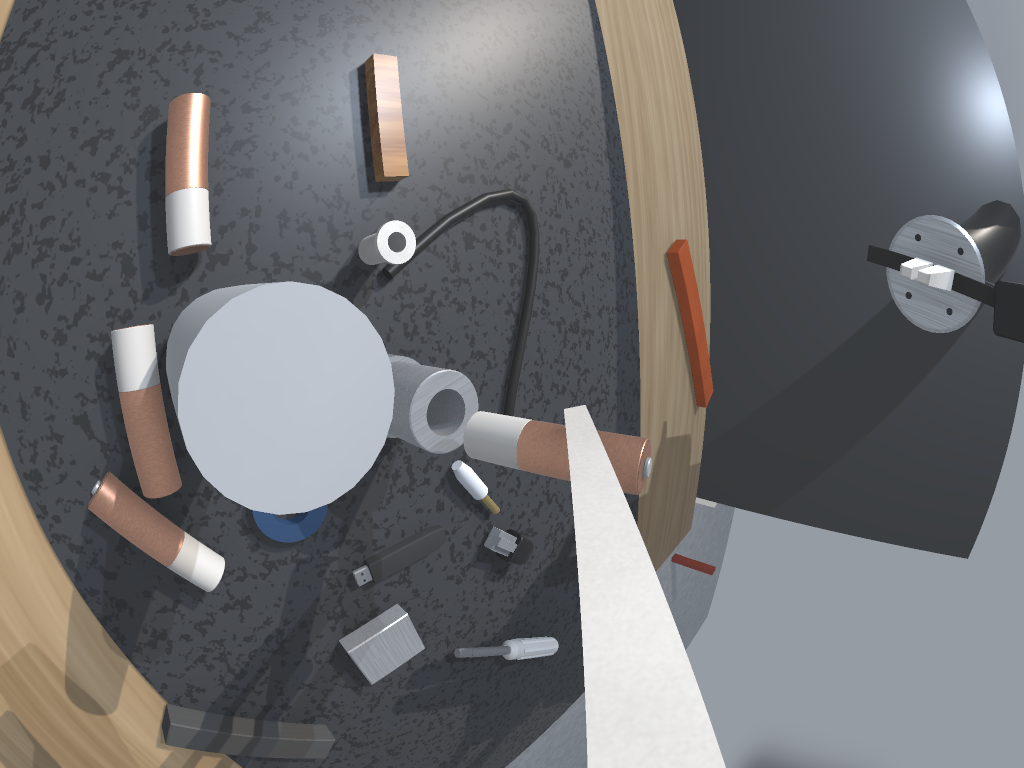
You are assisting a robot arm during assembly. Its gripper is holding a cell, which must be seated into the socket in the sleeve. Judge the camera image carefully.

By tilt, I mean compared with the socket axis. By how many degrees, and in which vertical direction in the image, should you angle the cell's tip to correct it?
5° up

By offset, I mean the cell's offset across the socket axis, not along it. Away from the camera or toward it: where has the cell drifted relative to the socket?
Away from it

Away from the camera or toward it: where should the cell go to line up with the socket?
Toward it

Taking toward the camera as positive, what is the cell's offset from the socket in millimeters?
-4.2 mm

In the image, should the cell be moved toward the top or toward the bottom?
Top

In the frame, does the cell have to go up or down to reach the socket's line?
It has to go up in the frame.

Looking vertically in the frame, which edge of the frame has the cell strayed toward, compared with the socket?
The bottom edge

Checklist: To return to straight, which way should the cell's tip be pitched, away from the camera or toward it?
The tip should be pitched 13° away from the camera.
